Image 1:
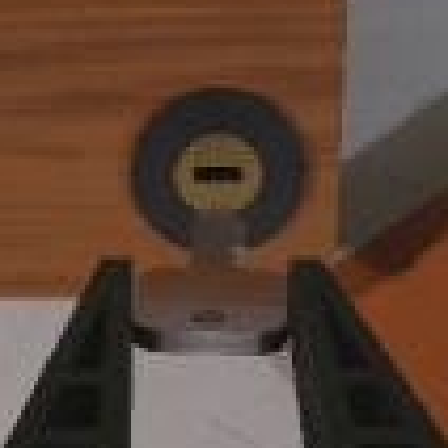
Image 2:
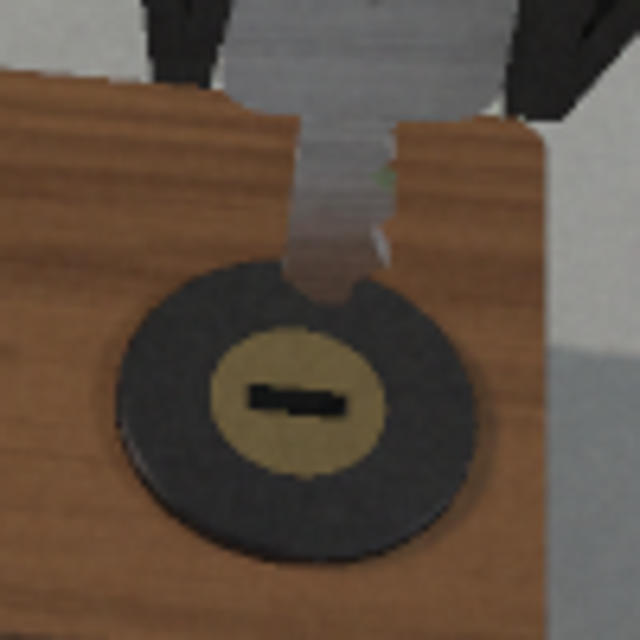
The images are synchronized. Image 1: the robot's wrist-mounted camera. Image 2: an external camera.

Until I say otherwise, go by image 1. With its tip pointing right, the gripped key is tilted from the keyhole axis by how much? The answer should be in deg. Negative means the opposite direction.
5
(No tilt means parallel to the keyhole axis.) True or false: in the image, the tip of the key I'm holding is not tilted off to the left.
True
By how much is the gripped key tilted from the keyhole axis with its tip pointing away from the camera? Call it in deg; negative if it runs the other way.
0
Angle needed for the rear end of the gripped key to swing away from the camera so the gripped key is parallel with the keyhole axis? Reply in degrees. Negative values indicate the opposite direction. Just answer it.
0
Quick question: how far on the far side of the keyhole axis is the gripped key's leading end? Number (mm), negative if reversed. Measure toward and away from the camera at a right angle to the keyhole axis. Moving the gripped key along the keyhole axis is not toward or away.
1
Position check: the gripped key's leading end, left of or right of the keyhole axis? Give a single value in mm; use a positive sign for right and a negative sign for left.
0
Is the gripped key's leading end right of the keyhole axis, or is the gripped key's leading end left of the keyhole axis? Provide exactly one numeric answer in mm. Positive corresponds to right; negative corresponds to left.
0
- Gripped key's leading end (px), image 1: [222, 213]
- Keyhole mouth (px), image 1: [218, 175]
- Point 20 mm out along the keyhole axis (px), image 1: [224, 221]
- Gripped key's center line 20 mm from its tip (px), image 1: [216, 269]
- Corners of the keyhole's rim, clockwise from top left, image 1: [193, 167], [243, 167], [243, 182], [193, 182]
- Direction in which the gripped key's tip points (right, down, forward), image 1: [0.07, -0.44, 0.90]
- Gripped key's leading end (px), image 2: [330, 292]
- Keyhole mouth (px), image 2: [297, 402]
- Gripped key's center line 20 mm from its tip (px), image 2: [353, 127]
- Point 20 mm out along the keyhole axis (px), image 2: [341, 250]
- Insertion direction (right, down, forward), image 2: [0.03, 0.52, 0.85]
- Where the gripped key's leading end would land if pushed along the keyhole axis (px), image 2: [296, 408]
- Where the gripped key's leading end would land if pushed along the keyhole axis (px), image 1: [218, 178]
